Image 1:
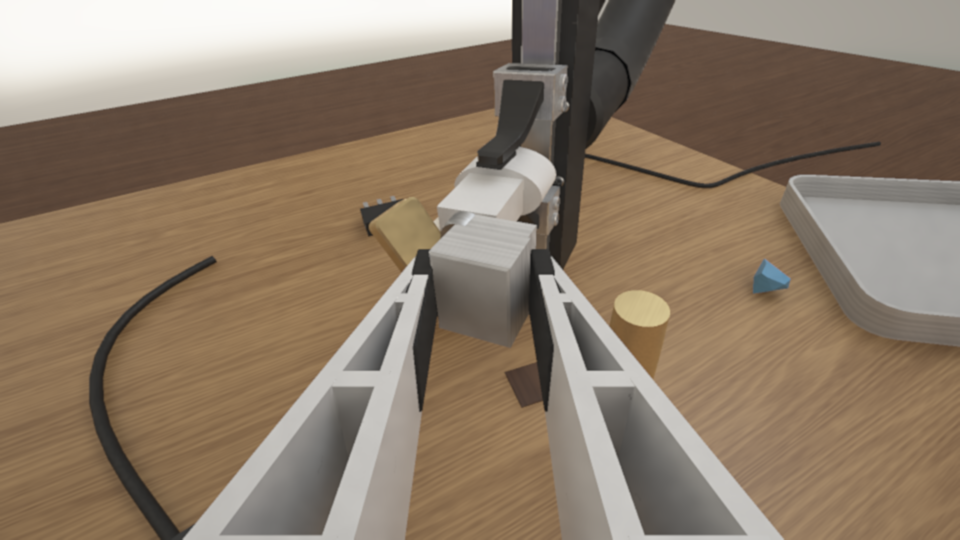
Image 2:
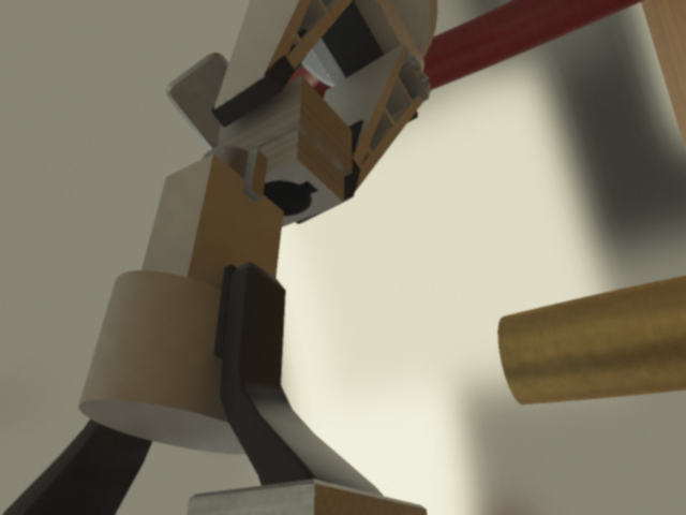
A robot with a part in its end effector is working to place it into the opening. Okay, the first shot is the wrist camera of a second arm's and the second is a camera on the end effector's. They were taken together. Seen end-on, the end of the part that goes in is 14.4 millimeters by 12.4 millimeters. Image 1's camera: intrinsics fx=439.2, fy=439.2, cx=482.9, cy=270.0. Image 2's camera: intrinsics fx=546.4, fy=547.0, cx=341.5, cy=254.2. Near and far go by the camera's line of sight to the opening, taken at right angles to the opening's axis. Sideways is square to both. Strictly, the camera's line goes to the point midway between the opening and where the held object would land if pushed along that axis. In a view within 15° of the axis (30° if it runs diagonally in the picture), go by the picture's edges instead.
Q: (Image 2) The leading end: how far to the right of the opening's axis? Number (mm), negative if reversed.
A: -11.3

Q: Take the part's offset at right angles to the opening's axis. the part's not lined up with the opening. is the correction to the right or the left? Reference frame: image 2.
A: to the right

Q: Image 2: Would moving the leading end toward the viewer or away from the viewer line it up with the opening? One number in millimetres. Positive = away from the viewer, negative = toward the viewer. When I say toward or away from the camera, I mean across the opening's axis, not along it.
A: 12.4

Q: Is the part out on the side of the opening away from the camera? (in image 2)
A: No

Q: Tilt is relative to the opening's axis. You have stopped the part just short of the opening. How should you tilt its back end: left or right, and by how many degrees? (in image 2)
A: Right, 3°

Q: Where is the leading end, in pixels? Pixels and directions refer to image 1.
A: (457, 240)

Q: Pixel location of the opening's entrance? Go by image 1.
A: (505, 253)

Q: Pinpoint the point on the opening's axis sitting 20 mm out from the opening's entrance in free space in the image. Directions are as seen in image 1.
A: (528, 221)

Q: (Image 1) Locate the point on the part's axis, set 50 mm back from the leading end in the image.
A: (511, 173)

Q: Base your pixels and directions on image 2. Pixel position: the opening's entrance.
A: (282, 199)

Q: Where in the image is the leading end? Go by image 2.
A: (232, 165)

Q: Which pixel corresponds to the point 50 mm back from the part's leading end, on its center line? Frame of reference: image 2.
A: (187, 408)

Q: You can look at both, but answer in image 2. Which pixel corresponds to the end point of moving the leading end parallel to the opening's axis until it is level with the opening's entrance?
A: (233, 157)

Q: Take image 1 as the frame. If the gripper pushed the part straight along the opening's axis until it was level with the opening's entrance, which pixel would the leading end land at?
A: (454, 244)
